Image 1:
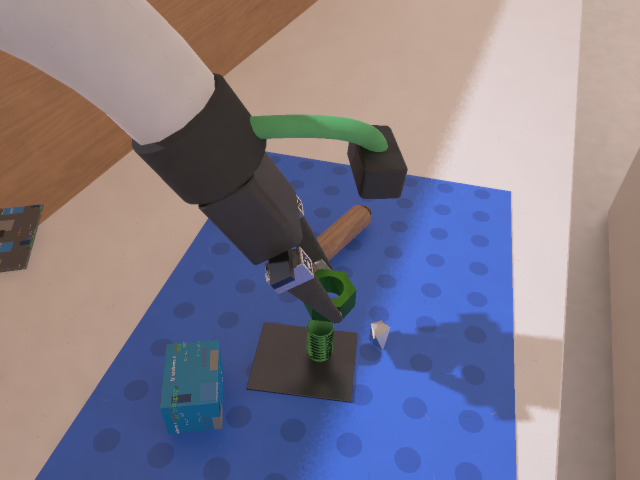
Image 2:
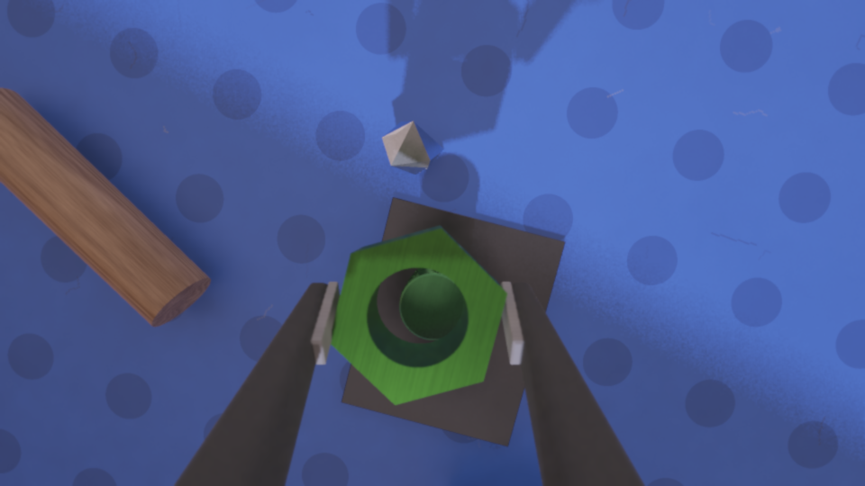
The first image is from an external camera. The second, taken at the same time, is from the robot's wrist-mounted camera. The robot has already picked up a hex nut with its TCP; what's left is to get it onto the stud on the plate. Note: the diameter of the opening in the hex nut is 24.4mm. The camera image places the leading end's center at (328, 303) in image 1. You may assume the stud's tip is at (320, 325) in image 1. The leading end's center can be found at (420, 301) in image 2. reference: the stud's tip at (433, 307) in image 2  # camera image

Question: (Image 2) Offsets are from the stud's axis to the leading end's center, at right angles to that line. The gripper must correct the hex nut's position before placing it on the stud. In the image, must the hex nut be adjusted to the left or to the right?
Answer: To the right
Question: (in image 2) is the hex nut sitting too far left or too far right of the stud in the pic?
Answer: too far left
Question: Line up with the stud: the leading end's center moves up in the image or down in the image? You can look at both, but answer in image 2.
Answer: Down
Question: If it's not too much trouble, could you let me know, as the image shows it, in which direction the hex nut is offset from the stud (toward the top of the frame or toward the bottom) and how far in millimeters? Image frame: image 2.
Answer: Toward the top of the frame, 7 mm
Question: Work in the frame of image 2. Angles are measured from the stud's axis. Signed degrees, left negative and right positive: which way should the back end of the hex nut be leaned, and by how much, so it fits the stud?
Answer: -2°
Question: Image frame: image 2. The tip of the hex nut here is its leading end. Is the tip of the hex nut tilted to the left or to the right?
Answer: The tip is tilted to the left.
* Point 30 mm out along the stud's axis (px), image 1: (321, 302)
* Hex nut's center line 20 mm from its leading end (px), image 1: (329, 287)
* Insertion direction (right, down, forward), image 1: [-0.02, 0.75, 0.66]
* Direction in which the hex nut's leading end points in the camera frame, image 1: [-0.01, 0.72, 0.69]
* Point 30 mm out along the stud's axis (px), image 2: (429, 328)
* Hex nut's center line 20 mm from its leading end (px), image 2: (417, 317)
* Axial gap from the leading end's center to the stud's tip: 25 mm
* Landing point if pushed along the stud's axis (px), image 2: (424, 287)
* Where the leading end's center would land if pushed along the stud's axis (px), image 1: (327, 322)
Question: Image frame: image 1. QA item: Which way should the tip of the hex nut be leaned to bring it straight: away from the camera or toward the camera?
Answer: The tip should be leaned 2° toward the camera.
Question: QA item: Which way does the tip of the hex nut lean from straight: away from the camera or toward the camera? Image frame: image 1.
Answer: The tip leans 2° away from the camera.
